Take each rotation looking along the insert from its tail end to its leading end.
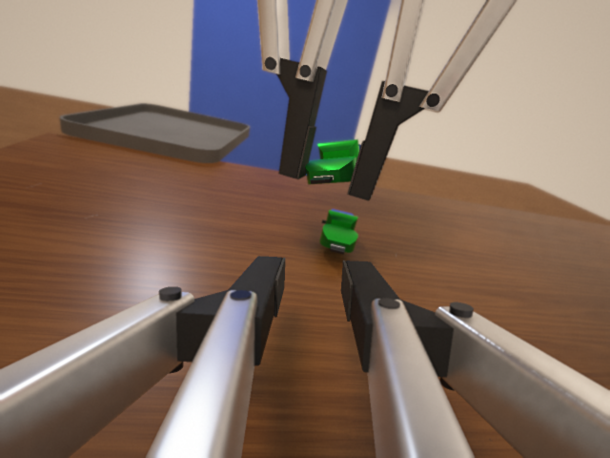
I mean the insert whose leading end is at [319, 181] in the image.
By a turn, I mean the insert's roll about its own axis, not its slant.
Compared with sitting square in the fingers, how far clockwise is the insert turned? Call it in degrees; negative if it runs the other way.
20
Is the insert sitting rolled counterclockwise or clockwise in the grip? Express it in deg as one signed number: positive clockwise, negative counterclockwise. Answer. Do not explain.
20
